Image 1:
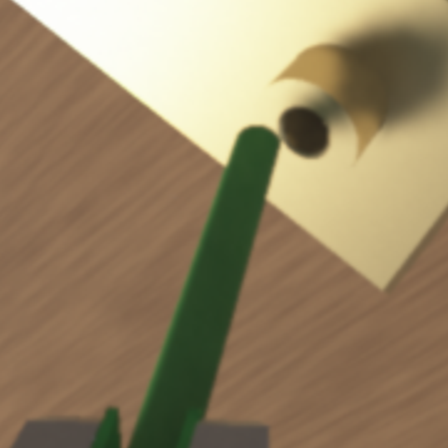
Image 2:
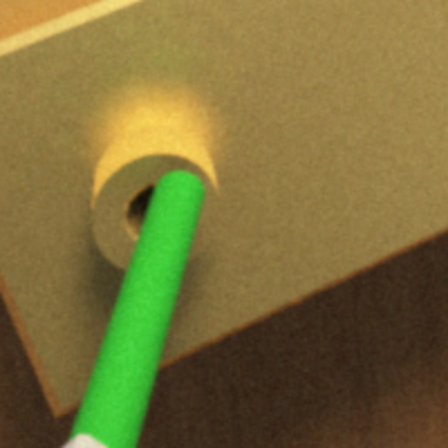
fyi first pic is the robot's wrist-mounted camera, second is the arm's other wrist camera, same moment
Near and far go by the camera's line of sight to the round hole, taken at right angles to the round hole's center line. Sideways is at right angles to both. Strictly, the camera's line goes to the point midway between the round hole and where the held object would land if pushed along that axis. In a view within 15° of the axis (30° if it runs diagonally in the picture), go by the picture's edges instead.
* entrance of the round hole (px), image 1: (304, 132)
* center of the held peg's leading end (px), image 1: (257, 143)
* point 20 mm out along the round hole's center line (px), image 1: (171, 288)
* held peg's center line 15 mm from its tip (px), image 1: (218, 270)
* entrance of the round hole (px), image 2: (156, 214)
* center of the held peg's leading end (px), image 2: (180, 192)
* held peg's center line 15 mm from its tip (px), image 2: (138, 328)
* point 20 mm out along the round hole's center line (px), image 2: (163, 340)
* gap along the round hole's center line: 2.4 mm
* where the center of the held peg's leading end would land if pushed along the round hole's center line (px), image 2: (178, 180)
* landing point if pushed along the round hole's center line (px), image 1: (271, 128)
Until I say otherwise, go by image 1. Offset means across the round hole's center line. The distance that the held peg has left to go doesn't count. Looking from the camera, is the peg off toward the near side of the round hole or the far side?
Far side
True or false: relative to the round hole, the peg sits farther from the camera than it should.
True
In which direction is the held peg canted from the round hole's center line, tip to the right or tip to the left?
left
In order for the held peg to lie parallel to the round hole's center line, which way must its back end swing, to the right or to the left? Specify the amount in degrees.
17° left
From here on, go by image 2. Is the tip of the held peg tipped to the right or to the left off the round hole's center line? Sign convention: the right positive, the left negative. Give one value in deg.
15
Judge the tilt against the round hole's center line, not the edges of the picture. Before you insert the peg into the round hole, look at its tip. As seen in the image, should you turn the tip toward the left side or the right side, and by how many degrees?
The left side, 15 degrees
